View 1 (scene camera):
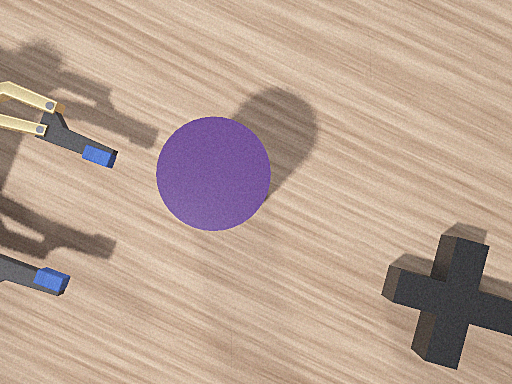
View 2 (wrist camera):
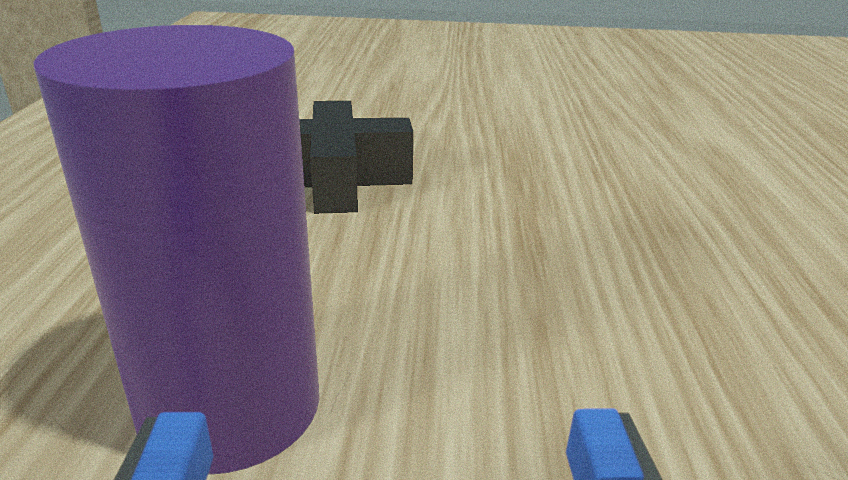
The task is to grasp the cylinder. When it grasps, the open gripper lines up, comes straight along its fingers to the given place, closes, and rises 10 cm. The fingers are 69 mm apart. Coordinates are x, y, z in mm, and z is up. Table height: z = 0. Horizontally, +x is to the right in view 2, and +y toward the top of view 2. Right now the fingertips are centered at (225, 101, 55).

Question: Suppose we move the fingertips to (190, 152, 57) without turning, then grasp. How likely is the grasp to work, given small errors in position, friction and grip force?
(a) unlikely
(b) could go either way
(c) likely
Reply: a

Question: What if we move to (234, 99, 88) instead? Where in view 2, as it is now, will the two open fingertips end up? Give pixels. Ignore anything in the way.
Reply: (237, 299) and (655, 299)

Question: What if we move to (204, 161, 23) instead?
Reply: (212, 356) and (446, 355)

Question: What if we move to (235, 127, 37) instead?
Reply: (294, 405) and (579, 402)

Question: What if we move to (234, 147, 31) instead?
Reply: (307, 368) and (559, 366)

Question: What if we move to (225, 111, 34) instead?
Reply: (236, 469) and (547, 465)

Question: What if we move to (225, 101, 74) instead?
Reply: (194, 358) and (583, 356)

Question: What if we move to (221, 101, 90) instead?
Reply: (157, 284) and (576, 284)

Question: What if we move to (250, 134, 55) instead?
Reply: (360, 327) and (648, 326)
